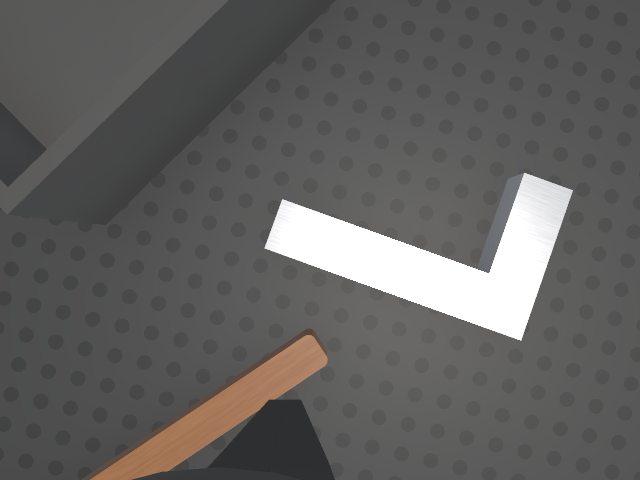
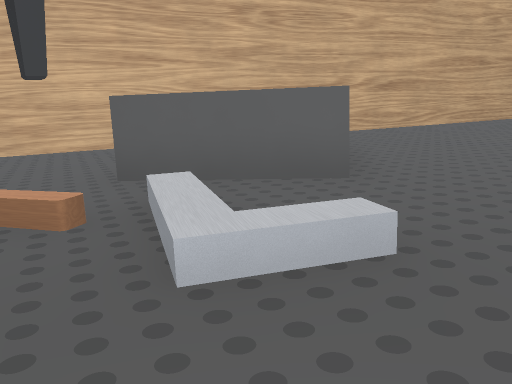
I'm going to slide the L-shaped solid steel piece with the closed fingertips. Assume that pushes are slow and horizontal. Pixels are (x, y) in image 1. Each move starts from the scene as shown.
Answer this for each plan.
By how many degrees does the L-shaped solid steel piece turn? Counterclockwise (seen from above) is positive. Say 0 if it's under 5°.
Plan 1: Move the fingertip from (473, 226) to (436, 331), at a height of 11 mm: -26
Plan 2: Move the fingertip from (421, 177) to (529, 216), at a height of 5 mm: -14
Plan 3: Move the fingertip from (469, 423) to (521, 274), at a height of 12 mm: 22
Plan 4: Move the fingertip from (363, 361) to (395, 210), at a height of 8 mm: -33
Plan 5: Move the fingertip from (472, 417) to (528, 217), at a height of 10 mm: 40
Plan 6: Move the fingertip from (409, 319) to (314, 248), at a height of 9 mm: -9
